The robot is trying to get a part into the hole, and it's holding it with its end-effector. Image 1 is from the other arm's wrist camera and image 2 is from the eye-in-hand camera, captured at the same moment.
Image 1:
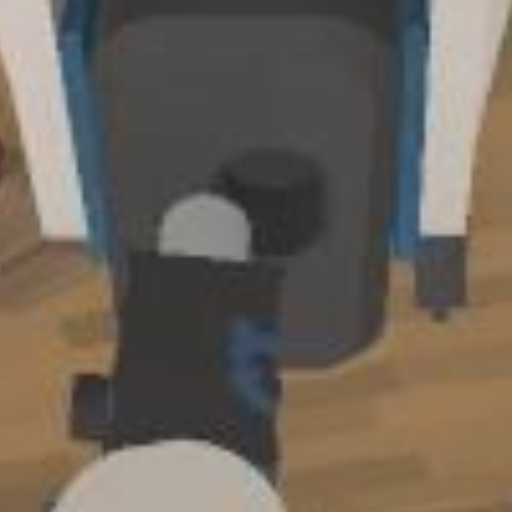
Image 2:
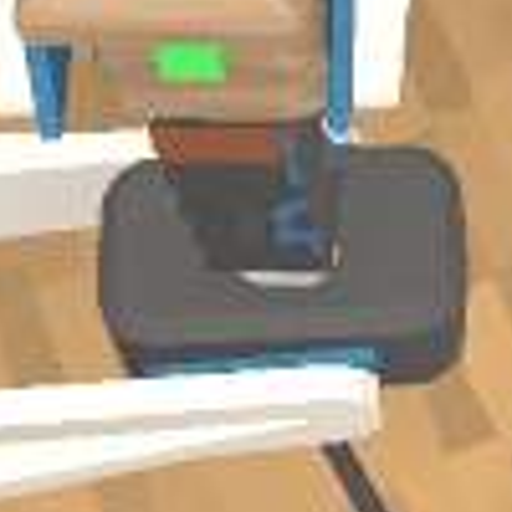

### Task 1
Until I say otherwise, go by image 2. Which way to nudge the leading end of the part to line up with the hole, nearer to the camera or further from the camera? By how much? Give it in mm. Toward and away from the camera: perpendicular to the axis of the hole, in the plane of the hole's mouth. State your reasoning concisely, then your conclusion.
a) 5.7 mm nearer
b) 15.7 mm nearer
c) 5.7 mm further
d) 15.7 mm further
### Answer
Image 2: tip at [286, 257], hole at [254, 216]
Image 1: tip at [203, 243], hole at [272, 209]
Let g be the gap along the axis, d the offset away from image 2's camera, and s the offset to the right in image 2
s ≈ 2.5 mm
In image 2 it looks -4.7 mm out along the axis: 0.49 g + 0.87 d - 0.01 s = -4.7
In image 1 it looks 2.8 mm out along the axis: 0.72 g - 0.12 d + 0.68 s = 2.8
Solving: g = 0.6 mm, d = -5.7 mm
Answer: c
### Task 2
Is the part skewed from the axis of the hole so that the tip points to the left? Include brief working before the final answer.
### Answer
Tip at [286, 257]
30 mm back along its center line: [233, 103]
If it were straight, that would be at [260, 100]
The difference has a component of 26.9 px to the left
At about 11.42 px/mm, that's 26.9 / 11.42 = 2.4 mm
Its tail end leans asin(2.4 / 30) = 5° that way, so its tip points to the right
Answer: No
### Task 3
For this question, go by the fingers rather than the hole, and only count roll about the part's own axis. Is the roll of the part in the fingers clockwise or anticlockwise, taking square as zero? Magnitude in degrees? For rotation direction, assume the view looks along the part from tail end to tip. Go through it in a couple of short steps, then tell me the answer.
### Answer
Across its tip, its midline runs from [240, 255] to [333, 258]
Square in the fingers, that would run from [240, 261] to [333, 253]
So it's rolled about 8° clockwise
Answer: Clockwise, 8°
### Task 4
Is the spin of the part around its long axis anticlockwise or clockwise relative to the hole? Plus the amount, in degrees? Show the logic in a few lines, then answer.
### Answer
Across its tip, its midline runs from [240, 255] to [333, 258]
Matched to the hole, that would run from [240, 261] to [333, 253]
So it's rolled about 8° clockwise
Answer: Clockwise, 8°
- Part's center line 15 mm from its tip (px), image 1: [192, 388]
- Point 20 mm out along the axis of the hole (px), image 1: [264, 423]
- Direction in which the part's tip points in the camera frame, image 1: [0.00, -0.79, 0.61]
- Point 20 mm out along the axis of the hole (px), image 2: [235, 116]
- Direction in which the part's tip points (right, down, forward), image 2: [0.18, 0.40, 0.90]
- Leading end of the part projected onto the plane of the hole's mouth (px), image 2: [287, 259]
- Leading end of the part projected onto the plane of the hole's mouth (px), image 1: [204, 238]
